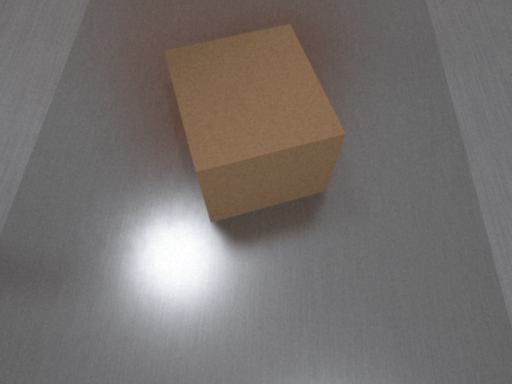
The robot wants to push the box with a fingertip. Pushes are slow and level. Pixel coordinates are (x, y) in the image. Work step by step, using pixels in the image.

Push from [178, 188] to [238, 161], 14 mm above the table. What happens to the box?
Center of mass: [249, 124]
Looking along the push, its line passes 11 mm right of the center of mass.
Pushing on the right turns it counterclockwise.
Answer: It slides, and turns counterclockwise by about 5° (seen from above).
